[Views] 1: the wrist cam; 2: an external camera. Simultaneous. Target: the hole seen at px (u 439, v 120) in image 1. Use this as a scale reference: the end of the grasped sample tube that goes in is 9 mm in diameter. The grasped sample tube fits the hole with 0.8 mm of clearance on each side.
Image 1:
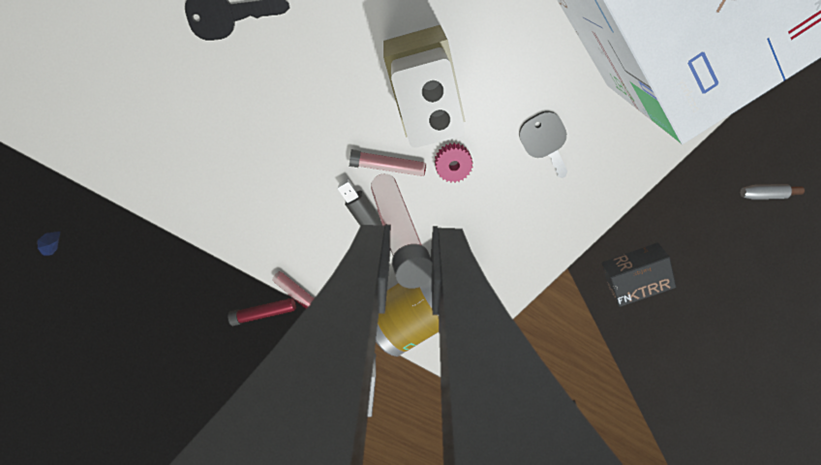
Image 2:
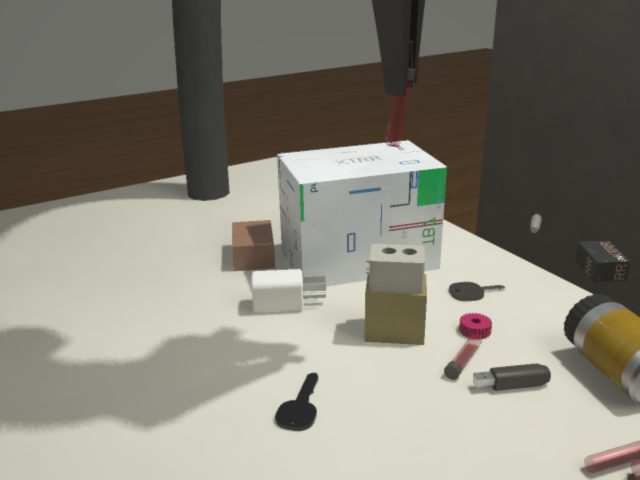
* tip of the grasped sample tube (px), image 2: (392, 145)

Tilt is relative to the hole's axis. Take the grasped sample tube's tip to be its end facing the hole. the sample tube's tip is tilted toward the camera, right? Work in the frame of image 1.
yes

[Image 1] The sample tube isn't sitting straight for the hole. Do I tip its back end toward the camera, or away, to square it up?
Toward
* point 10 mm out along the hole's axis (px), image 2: (410, 238)
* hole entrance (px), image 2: (409, 251)
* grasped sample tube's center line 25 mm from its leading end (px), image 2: (399, 105)
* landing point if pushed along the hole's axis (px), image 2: (389, 266)

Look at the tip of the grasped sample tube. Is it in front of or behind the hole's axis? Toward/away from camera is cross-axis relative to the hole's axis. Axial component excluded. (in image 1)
in front

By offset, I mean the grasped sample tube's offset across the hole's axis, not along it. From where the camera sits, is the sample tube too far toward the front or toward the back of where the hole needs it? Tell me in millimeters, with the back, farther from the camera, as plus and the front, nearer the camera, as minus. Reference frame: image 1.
-11 mm

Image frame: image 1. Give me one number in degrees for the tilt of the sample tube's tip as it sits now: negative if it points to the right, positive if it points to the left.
+10°

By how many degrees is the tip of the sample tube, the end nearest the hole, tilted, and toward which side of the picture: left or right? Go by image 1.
10° to the left

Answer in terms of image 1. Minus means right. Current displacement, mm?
26 mm

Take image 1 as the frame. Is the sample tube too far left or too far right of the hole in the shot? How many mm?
Left, 26 mm
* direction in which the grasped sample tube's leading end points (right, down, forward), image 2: [-0.14, 0.95, 0.29]
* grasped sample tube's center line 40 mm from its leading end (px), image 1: (409, 256)
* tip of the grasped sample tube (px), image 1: (383, 184)
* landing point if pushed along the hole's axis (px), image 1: (383, 106)
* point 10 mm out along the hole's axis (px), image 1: (441, 127)
